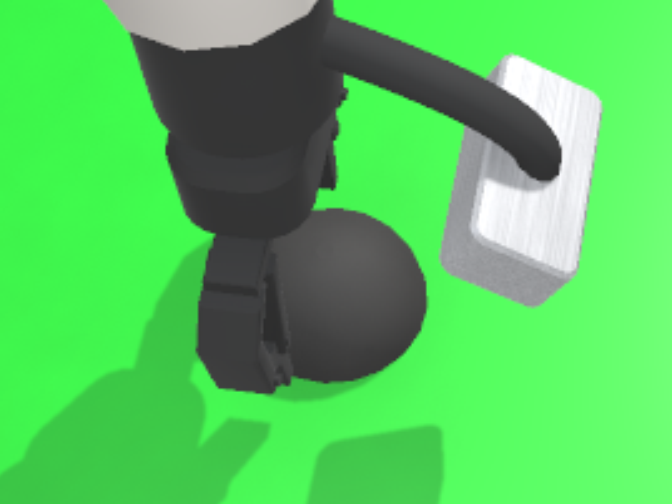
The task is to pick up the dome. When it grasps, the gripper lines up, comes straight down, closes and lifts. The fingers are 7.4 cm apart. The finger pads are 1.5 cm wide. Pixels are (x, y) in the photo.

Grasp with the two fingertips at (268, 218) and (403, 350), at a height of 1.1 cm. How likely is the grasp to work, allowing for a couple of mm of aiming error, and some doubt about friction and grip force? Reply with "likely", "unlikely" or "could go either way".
likely
